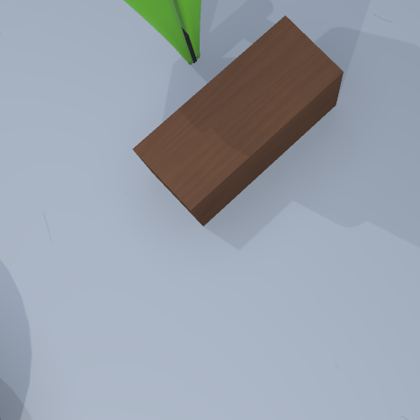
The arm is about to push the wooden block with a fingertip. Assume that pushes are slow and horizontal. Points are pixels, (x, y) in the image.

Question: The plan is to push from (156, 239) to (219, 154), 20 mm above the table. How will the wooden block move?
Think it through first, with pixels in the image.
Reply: In the image, it goes mostly up.
The center of mass is at (242, 125).
The push's line passes through the center of mass.
Pushing up, through the center of mass, slides it with almost no turn.
Answer: It slides along with almost no turn.
